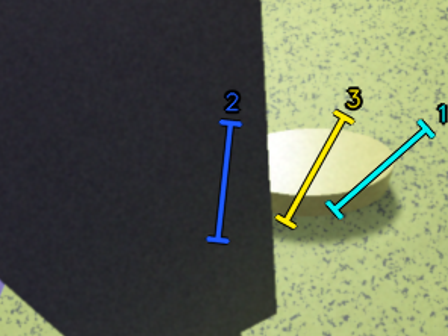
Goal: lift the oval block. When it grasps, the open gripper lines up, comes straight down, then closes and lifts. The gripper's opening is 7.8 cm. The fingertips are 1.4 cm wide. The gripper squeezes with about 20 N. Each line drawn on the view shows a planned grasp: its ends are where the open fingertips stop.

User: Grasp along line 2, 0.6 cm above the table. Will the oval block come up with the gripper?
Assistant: No.
